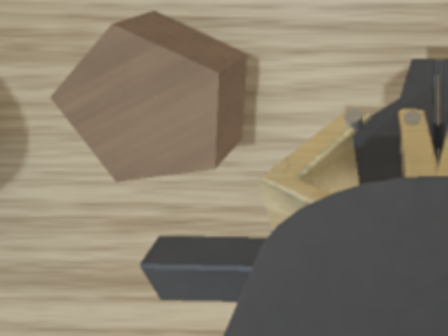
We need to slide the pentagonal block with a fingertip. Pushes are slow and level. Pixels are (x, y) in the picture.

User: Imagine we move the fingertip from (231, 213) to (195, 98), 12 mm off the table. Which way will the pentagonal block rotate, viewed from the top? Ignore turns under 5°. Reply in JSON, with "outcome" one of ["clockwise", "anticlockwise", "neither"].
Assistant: {"outcome": "anticlockwise"}
